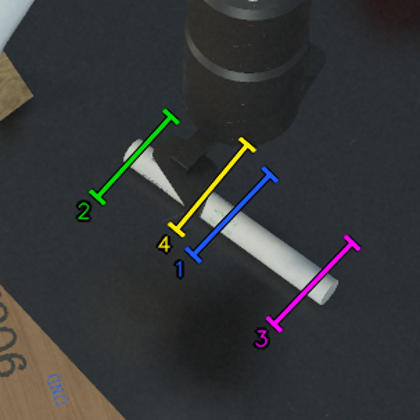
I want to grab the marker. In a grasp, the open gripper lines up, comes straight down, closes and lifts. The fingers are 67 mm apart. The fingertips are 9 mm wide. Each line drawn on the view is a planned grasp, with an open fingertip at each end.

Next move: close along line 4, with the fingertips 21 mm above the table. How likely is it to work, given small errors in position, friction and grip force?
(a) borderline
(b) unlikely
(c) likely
b
